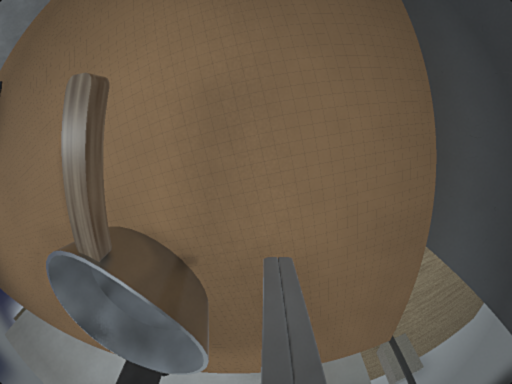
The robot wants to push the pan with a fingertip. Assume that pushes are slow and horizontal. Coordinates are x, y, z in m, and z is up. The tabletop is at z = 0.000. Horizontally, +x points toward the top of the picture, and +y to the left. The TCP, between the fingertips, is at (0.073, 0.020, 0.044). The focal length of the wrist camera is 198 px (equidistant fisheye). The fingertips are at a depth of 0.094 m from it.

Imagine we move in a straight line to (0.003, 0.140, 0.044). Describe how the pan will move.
It slides along with almost no turn.

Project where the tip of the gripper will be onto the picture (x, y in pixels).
(124, 313)

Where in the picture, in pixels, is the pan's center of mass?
(131, 298)
